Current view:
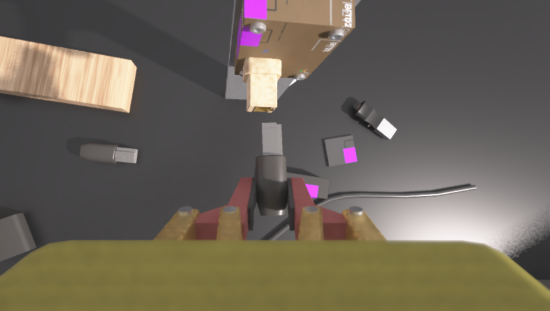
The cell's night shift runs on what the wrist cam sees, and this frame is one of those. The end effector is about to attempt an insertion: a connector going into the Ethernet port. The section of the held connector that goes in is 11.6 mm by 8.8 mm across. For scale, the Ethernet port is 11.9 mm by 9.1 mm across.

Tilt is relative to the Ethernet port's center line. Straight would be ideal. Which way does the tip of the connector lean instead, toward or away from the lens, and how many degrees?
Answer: Away from the lens, 6°

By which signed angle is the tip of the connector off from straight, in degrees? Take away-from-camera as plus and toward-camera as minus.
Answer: +6°

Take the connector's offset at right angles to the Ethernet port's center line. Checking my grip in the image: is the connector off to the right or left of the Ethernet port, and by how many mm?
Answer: Right, 4.0 mm

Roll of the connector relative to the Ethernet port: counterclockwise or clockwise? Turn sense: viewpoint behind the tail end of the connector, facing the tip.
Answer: counterclockwise

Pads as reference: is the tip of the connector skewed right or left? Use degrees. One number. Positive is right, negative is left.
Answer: -2

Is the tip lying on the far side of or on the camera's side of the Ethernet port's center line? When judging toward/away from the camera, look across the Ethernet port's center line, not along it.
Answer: camera's side

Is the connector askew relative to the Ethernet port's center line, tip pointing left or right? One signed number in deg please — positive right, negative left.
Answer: -2
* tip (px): (269,125)
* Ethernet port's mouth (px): (261,109)
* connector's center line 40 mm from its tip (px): (272,213)
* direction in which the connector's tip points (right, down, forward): [-0.04, -0.99, 0.16]
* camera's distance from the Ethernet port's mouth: 15.9 cm
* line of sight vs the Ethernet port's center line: 78 deg
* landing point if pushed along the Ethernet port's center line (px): (269,103)
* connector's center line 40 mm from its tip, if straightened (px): (269,212)
